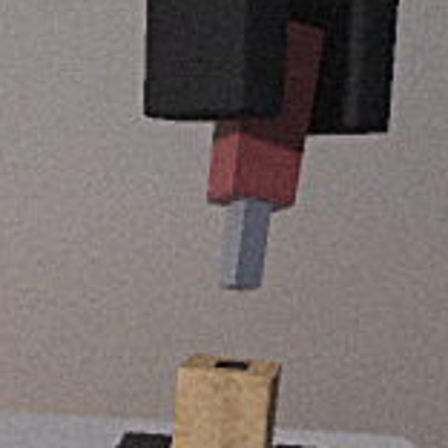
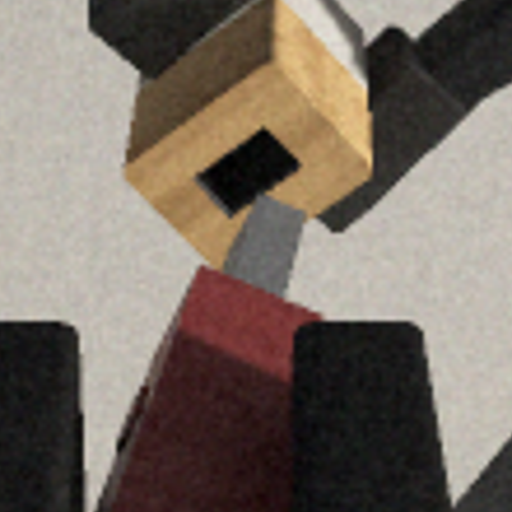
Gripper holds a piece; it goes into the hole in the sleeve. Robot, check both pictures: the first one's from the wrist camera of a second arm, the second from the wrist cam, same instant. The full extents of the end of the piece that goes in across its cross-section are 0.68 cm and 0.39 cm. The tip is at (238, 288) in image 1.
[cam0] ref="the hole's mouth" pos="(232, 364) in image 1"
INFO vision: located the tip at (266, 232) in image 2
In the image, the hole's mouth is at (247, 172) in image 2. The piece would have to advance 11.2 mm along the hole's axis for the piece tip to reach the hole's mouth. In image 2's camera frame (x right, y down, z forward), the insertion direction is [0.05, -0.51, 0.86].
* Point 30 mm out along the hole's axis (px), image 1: (254, 153)
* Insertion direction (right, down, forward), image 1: [-0.10, 0.98, 0.15]
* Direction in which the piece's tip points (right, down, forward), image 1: [-0.13, 0.99, -0.04]
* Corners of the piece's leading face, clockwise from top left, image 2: (259, 190), (307, 211), (273, 273), (226, 253)
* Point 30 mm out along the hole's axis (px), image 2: (234, 396)
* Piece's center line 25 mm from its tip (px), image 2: (200, 465)
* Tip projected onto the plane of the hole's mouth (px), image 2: (269, 158)
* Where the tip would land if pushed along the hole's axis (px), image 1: (230, 366)
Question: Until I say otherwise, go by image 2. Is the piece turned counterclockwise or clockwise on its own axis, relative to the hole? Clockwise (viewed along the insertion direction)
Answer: Counterclockwise
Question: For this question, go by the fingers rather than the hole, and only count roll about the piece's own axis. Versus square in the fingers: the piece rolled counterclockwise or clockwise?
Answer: Clockwise
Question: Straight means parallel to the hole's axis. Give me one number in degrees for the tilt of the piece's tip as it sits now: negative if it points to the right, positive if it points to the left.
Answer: -9°
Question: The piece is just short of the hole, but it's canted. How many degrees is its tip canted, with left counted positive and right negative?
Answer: -9°
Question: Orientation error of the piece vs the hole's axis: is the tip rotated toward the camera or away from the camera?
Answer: Toward
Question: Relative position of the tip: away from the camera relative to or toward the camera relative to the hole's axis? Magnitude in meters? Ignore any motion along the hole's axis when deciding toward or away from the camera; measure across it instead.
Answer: Toward, 0.0015 m
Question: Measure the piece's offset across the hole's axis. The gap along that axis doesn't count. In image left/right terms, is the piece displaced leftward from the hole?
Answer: No
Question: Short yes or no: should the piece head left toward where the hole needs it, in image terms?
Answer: Yes
